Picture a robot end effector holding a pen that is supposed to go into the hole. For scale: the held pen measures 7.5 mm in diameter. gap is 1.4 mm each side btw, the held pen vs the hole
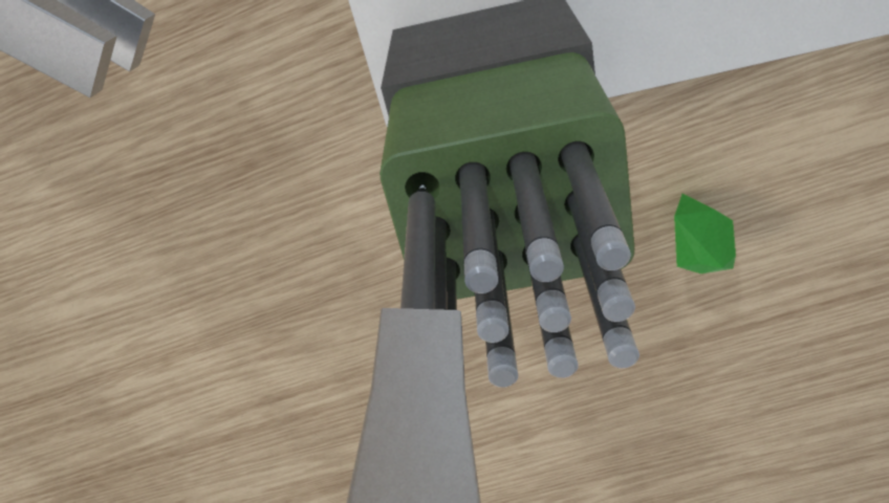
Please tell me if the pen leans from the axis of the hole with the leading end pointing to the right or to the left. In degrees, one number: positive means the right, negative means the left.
0

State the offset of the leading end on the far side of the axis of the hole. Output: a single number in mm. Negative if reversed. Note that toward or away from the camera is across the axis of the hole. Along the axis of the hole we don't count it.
-1.0
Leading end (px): (422, 186)
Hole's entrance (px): (422, 187)
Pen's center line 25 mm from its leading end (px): (420, 231)
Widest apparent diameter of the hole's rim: 35 px
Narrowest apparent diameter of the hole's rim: 31 px
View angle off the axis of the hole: 27 degrees
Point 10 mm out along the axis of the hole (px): (421, 204)
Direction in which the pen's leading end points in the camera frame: [0.00, -0.54, 0.84]
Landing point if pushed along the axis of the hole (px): (422, 184)
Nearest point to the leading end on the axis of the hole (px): (422, 189)
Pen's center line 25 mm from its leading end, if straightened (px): (420, 231)
